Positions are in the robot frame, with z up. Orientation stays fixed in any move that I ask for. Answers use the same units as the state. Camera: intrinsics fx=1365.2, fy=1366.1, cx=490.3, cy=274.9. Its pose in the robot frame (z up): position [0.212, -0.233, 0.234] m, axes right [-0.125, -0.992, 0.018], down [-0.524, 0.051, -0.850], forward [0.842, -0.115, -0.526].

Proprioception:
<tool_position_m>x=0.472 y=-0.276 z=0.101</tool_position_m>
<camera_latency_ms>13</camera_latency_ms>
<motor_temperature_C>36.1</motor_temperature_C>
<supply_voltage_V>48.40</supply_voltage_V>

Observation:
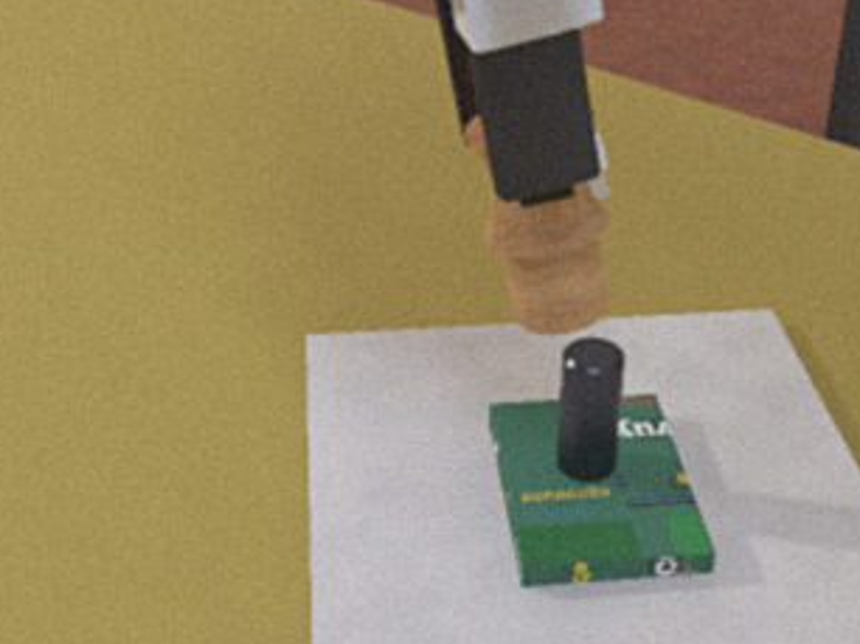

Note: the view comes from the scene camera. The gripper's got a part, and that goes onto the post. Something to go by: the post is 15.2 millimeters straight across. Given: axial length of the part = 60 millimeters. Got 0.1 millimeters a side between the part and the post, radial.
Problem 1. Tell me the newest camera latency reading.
13 ms
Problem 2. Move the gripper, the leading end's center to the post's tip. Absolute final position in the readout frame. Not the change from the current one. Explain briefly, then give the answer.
Now at x=0.472 y=-0.276 z=0.101
Move by x=0.001 y=-0.009 z=-0.013
x: 0.472 + 0.001 = 0.473
y: -0.276 - 0.009 = -0.285
z: 0.101 - 0.013 = 0.088
=> x=0.473 y=-0.285 z=0.088
